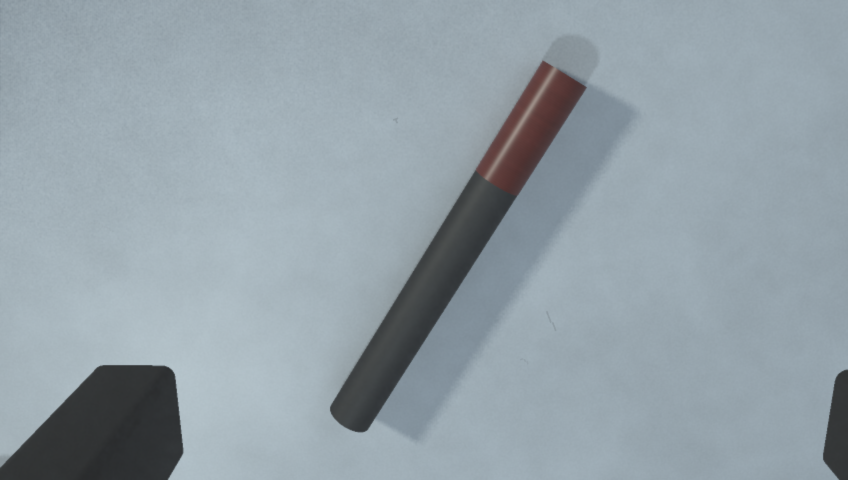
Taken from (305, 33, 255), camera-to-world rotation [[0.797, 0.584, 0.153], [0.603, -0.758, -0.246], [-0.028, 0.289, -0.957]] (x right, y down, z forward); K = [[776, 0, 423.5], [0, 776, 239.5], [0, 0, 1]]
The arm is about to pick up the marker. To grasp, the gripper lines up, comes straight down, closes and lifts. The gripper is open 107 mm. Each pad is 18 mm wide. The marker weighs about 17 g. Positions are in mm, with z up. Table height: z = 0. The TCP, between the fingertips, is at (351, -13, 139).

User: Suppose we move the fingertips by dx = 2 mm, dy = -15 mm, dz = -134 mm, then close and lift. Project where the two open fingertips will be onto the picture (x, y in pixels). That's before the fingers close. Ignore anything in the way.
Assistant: (291, 247) and (607, 247)

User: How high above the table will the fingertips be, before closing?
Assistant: 5 mm

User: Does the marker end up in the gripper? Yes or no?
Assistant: Yes

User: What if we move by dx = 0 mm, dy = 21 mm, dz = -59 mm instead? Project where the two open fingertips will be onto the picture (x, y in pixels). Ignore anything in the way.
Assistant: (311, 221) and (771, 221)

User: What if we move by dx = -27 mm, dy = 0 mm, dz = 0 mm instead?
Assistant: (44, 318) and (702, 320)

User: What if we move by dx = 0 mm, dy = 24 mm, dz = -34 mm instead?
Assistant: (300, 241) and (833, 241)

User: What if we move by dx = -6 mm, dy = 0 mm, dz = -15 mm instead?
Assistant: (181, 350) and (761, 353)
